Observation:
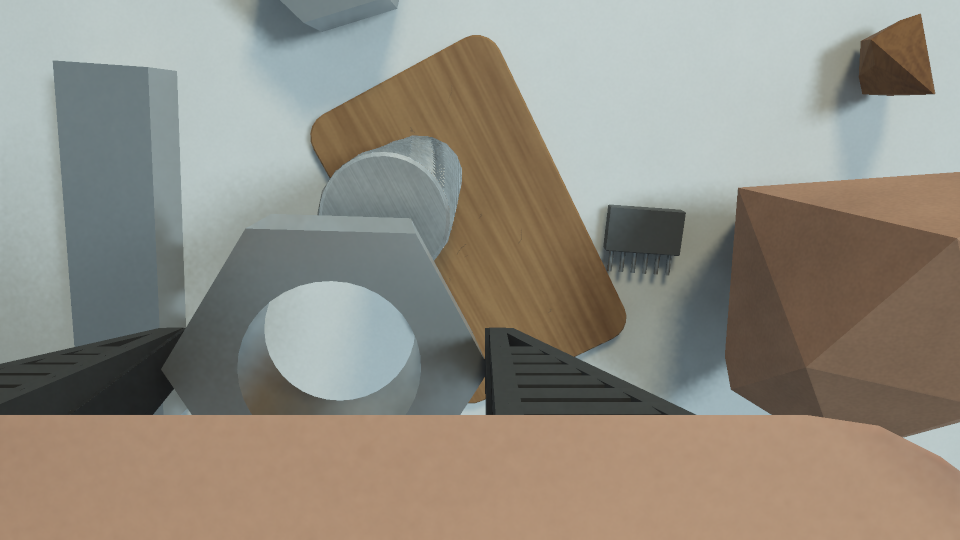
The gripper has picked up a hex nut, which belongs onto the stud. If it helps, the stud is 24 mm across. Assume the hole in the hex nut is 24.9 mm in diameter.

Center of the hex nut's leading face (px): (340, 330)
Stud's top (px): (384, 218)
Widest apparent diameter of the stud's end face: 125 px
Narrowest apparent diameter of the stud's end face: 120 px
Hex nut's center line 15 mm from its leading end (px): (333, 357)
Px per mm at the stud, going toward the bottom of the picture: 5.7
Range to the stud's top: 11.9 cm
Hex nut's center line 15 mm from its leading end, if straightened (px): (320, 362)
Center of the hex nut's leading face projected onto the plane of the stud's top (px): (351, 314)
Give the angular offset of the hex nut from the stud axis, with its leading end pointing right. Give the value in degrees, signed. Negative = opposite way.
-8
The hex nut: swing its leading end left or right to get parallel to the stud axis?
Right
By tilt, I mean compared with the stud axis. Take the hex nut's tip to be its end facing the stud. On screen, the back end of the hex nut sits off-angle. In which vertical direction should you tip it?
Down
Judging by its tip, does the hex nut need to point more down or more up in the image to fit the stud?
up
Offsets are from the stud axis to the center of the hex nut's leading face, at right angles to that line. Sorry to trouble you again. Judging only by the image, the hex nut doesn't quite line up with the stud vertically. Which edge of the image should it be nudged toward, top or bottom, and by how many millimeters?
Top, 17 mm
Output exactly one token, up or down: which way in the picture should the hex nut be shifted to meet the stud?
up
